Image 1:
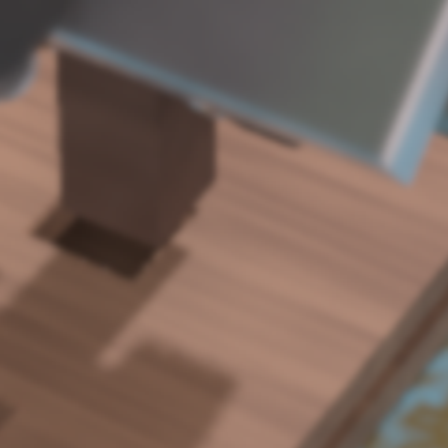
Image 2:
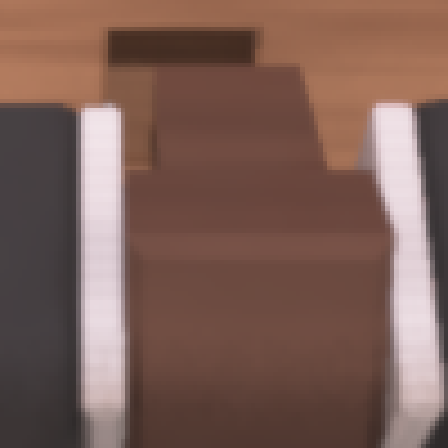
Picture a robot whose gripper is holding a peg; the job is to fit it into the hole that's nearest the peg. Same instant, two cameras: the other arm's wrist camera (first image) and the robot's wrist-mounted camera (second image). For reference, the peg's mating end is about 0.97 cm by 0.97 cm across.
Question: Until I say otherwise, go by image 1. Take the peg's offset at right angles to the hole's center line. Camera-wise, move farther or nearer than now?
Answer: Farther
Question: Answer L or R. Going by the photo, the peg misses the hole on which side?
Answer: R
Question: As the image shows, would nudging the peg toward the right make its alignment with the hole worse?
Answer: Yes
